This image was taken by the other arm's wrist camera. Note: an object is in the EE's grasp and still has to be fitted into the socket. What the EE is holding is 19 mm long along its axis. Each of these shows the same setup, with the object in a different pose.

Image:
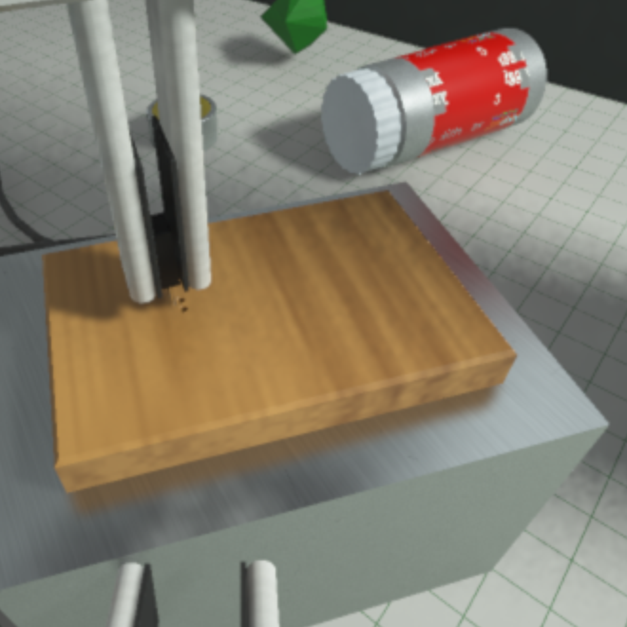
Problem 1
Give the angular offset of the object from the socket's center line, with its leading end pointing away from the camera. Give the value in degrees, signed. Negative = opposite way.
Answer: 0
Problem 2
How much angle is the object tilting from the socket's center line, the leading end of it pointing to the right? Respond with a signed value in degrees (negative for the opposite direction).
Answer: 3
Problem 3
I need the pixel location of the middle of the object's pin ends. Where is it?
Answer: (172, 299)

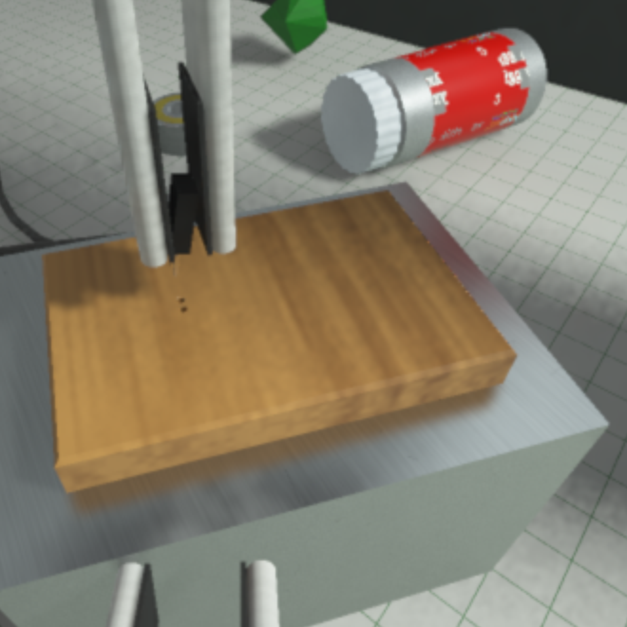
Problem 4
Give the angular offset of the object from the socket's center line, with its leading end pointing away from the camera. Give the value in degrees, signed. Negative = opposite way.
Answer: -1
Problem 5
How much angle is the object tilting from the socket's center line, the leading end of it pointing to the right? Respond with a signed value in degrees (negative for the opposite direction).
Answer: -11
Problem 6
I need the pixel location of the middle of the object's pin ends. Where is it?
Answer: (173, 269)

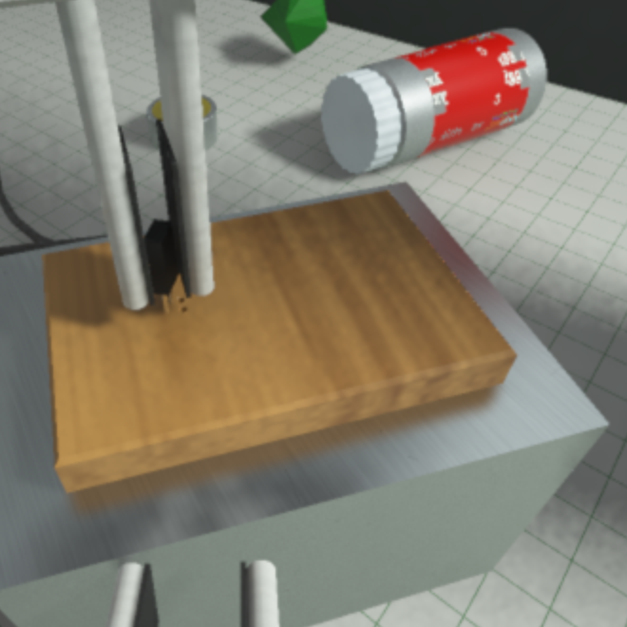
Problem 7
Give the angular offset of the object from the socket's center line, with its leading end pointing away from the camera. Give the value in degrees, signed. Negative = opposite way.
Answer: 0
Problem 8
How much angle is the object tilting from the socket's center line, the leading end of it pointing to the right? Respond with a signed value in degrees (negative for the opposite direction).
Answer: 0
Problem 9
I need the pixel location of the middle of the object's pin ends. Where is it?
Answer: (168, 306)

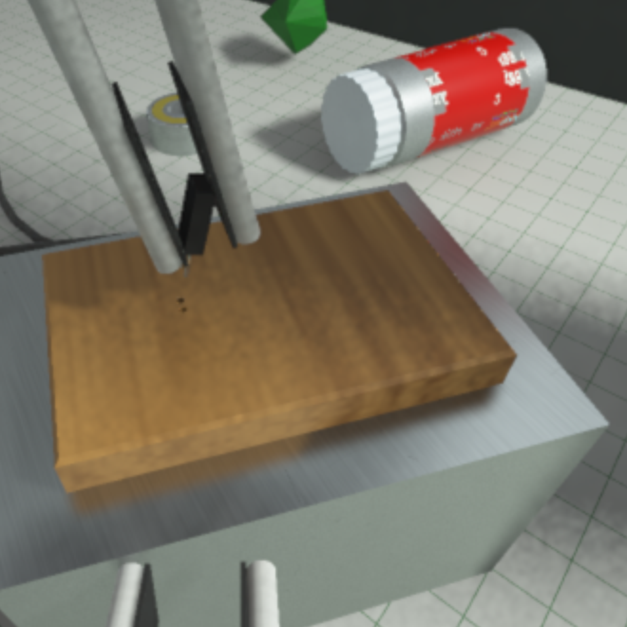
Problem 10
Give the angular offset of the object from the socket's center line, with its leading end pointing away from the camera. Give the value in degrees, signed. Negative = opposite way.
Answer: -3
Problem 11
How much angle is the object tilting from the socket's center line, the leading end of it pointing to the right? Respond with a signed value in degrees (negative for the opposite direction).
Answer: -14
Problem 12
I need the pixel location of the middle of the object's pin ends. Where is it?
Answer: (184, 271)

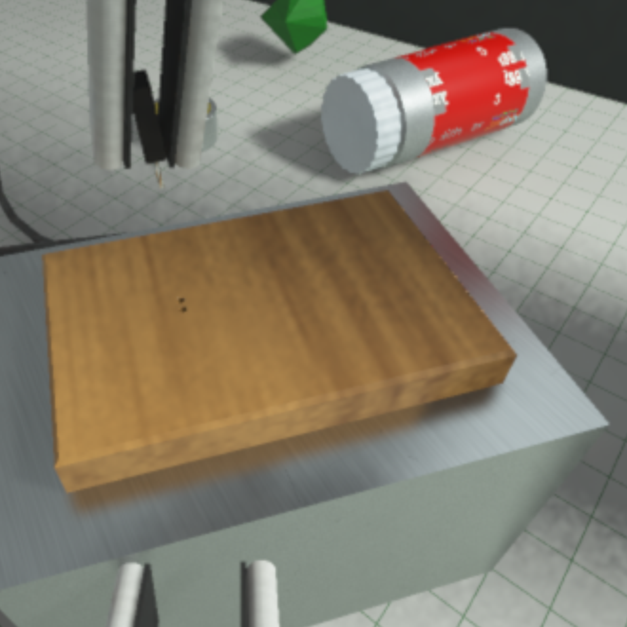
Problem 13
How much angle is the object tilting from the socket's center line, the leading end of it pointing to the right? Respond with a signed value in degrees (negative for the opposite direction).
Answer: 4
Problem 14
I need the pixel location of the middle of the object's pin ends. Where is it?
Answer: (160, 183)

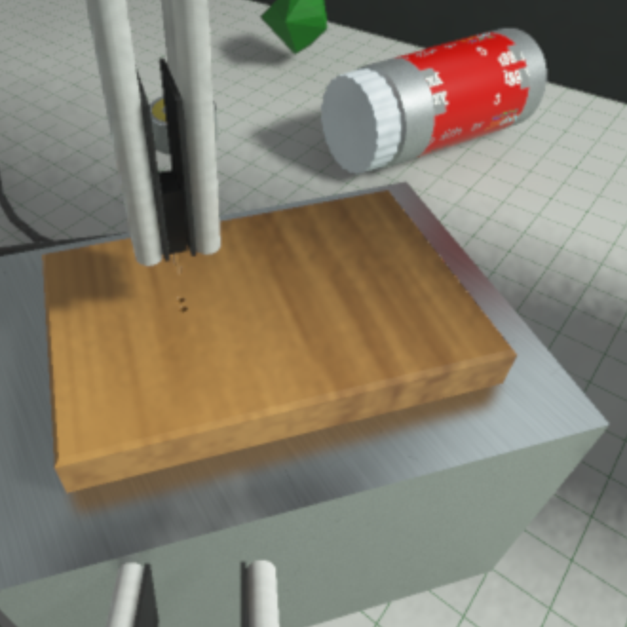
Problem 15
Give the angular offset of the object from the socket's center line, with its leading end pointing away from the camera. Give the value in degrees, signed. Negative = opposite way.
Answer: 0
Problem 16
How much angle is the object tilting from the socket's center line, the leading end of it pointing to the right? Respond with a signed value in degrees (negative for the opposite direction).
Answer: 0
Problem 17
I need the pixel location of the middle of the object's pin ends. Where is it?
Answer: (177, 268)

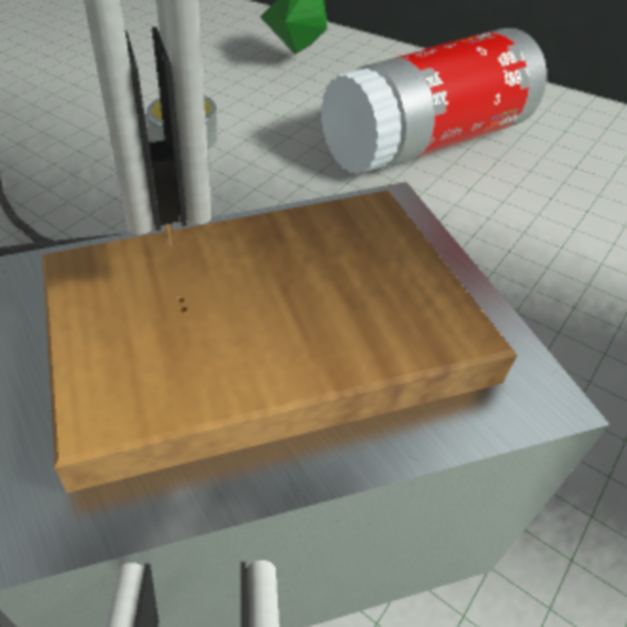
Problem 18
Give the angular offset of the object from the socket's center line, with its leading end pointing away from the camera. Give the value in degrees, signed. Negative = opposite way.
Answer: 0
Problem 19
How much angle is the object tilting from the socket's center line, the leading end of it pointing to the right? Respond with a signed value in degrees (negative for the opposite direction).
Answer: 0
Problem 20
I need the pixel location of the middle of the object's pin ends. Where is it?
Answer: (170, 240)

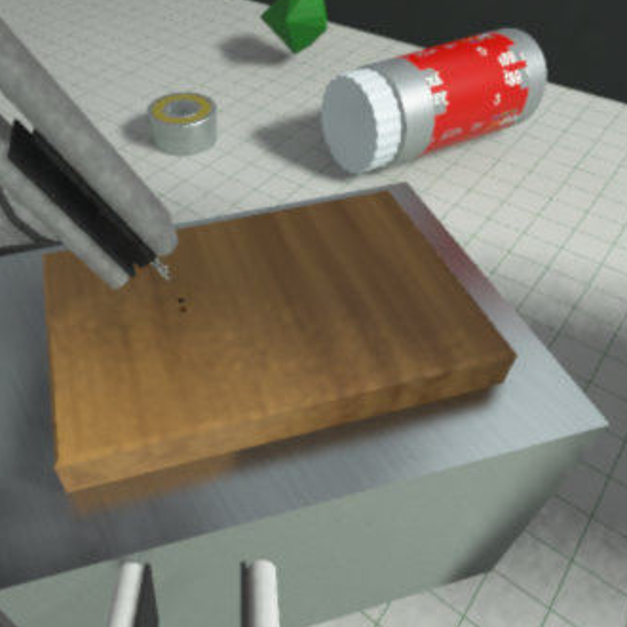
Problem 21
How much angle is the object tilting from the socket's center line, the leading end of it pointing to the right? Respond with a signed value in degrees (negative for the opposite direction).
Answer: 30
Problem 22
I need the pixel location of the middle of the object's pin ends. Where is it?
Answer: (166, 275)
